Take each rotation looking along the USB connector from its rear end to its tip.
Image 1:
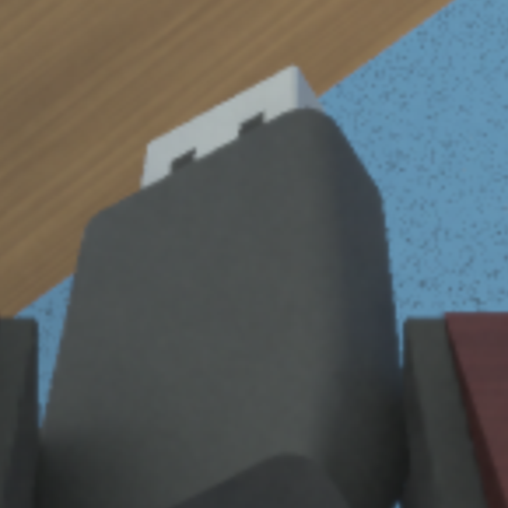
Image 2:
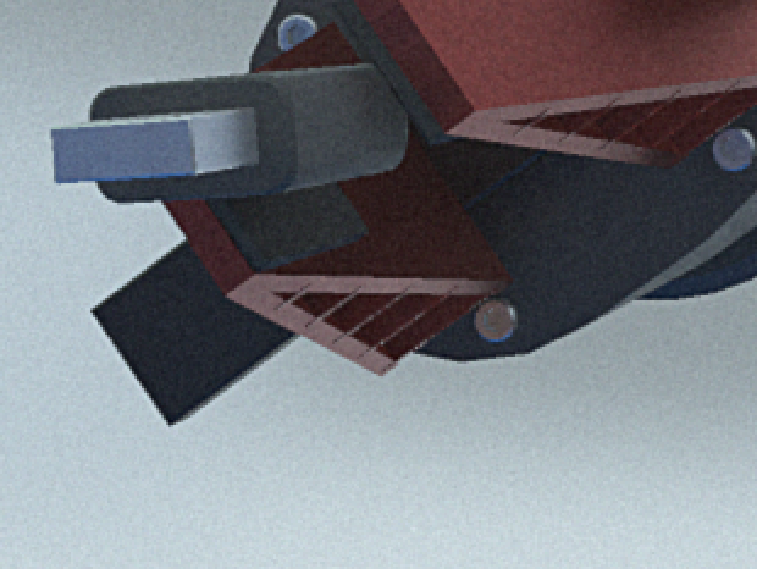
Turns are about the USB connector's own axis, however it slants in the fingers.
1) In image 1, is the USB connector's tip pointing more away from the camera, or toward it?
away
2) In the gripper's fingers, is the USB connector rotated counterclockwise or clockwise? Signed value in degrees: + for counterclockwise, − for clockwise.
31.1
